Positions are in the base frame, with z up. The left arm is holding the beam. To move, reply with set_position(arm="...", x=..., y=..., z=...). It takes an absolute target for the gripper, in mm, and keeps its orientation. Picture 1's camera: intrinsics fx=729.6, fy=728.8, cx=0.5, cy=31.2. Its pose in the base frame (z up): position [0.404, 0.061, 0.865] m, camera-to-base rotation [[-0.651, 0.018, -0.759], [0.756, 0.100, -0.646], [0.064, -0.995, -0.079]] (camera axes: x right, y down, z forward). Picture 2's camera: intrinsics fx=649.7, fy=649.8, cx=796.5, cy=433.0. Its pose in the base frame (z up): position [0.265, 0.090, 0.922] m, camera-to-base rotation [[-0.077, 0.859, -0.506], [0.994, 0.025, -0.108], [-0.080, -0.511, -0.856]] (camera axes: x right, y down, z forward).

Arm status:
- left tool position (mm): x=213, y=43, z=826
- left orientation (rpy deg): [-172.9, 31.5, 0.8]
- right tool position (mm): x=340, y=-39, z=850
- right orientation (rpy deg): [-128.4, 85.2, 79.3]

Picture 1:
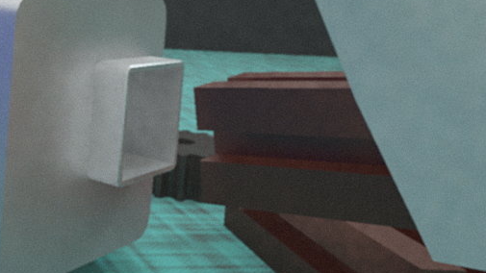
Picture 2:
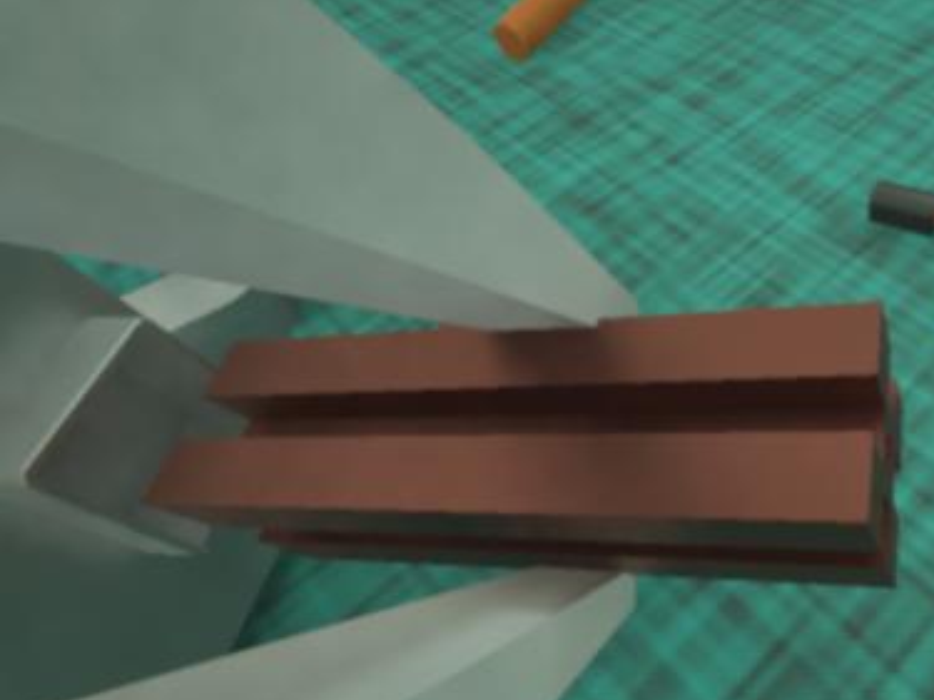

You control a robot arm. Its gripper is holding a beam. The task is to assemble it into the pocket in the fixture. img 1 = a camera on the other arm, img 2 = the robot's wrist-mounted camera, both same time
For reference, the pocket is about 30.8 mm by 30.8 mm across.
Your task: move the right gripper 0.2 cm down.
set_position(arm="right", x=340, y=-39, z=848)
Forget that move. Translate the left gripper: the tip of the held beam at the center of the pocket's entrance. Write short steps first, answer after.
Now at x=213, y=43, z=826
Move by x=-3, y=-23, z=-1
x: 213 - 3 = 210
y: 43 - 23 = 20
z: 826 - 1 = 825
Answer: set_position(arm="left", x=210, y=20, z=825)
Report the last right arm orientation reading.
[-128.4, 85.2, 79.3]
